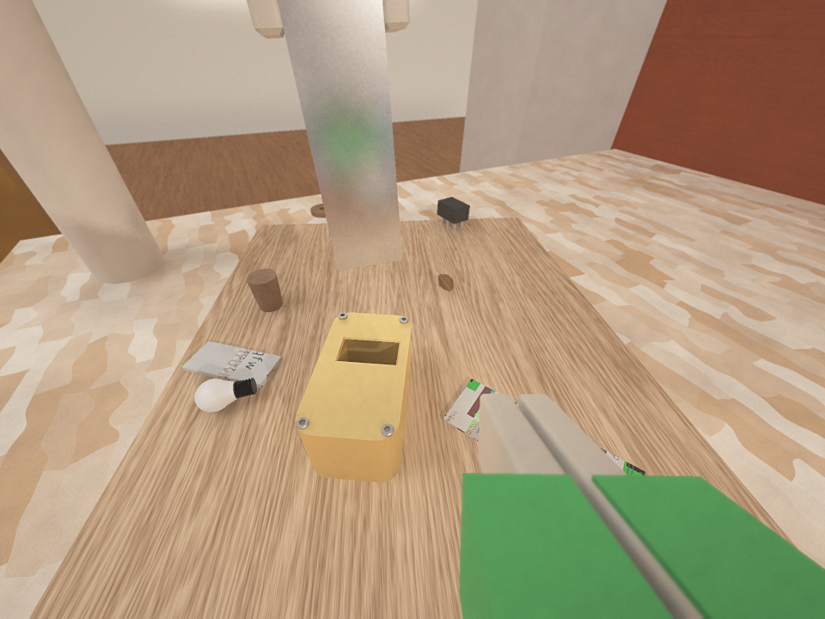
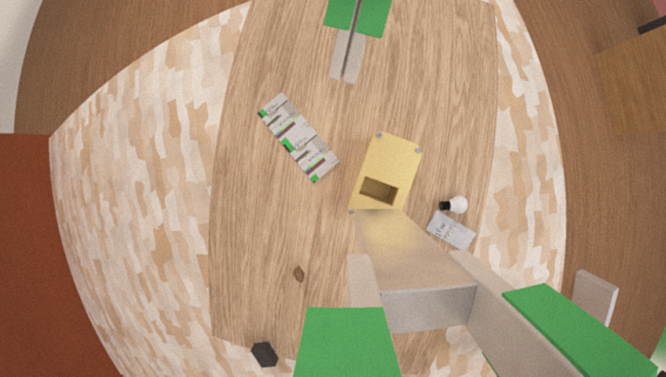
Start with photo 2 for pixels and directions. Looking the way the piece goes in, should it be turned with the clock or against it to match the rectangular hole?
With it
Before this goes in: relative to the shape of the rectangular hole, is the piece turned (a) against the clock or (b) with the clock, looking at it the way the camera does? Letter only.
a
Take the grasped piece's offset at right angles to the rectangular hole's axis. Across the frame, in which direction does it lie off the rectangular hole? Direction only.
left
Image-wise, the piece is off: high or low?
Low
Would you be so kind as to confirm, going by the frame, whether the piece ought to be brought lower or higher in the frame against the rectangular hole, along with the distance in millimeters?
Higher, 18 mm
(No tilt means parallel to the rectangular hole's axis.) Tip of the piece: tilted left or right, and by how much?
Left by 3°
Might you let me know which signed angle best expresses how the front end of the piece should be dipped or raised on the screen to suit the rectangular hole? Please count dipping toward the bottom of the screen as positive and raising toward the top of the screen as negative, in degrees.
+2°
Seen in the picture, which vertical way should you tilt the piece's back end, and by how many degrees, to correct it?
Up, 2°
